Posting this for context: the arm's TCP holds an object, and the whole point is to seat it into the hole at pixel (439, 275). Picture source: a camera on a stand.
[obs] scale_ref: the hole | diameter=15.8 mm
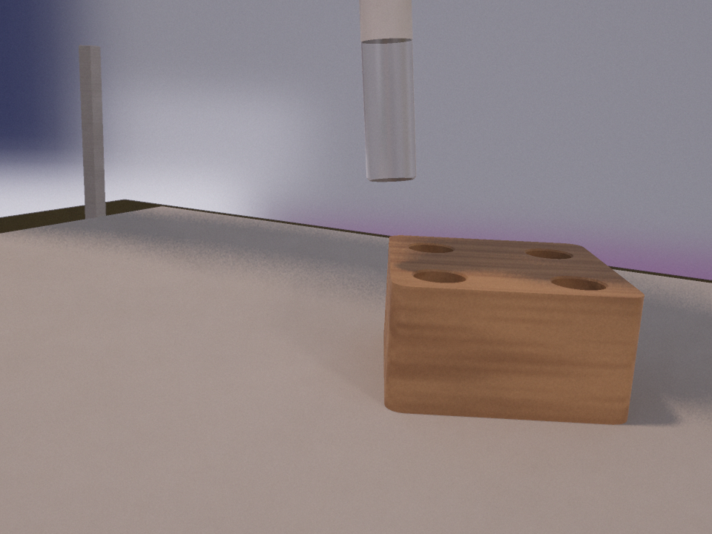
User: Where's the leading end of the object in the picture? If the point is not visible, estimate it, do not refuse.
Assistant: x=391, y=179

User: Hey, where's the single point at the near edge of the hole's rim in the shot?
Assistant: x=440, y=282

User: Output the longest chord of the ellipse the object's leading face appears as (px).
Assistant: 45 px

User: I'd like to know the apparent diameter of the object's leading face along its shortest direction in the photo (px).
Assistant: 4 px

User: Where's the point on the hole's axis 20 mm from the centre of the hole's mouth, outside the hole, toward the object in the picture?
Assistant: x=444, y=209

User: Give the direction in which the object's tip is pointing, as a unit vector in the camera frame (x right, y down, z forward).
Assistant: [0.04, 0.98, 0.20]

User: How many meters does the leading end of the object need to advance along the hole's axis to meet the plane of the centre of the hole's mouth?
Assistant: 0.027 m

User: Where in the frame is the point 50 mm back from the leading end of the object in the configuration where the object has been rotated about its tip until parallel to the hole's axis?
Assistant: x=401, y=7

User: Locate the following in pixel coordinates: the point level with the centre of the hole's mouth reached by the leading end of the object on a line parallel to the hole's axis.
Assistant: x=386, y=266

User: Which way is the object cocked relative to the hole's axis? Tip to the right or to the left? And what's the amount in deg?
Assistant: Right, 5 degrees

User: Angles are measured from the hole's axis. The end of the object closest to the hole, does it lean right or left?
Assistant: It leans right.

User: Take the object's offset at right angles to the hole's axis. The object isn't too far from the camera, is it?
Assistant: Yes, it is.

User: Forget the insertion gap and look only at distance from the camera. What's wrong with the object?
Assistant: Too far from the camera.
